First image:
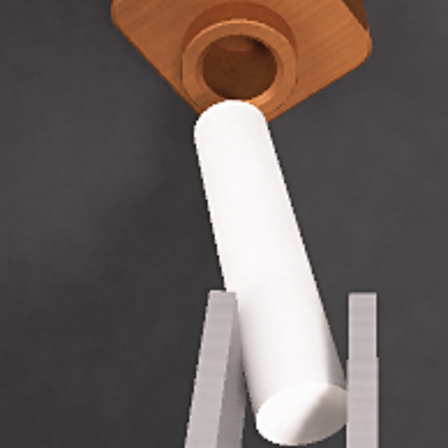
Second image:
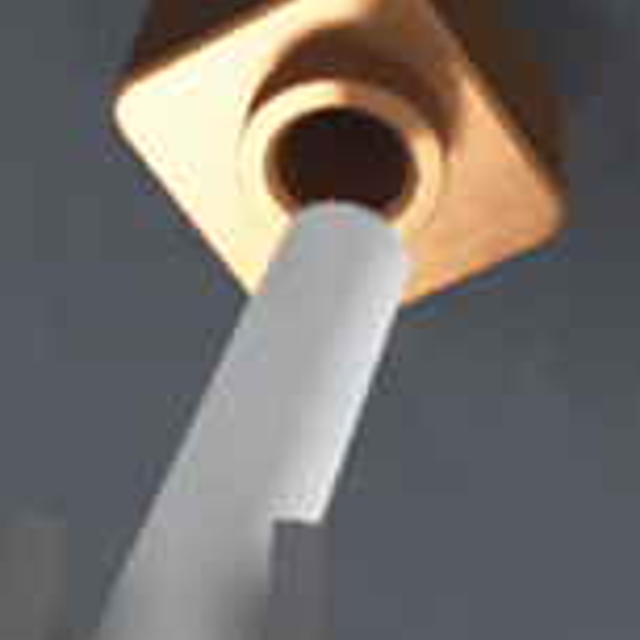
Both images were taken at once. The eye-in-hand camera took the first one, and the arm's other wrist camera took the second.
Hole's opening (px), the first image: [239, 72]
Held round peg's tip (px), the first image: [230, 131]
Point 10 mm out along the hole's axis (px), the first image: [239, 100]
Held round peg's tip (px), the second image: [342, 258]
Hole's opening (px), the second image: [340, 171]
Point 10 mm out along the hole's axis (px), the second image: [331, 220]
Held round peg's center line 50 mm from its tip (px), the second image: [206, 589]
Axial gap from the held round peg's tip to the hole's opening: 18.6 mm
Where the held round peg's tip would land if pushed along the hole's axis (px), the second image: [357, 163]
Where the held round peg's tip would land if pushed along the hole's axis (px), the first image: [230, 78]
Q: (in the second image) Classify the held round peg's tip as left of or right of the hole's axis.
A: Right
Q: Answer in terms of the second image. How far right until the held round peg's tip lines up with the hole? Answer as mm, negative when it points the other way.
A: -1.8
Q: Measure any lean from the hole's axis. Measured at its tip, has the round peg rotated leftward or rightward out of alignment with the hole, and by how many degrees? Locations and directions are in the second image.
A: Rightward, 8°
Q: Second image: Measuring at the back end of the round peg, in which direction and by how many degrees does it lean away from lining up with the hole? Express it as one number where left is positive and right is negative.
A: +8°
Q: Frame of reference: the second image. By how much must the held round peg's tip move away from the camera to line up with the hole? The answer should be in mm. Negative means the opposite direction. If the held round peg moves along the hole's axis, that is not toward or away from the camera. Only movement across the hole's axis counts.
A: 1.4
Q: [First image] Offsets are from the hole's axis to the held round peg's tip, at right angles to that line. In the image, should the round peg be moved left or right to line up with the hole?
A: Right
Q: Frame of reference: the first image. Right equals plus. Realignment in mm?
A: 1.9 mm
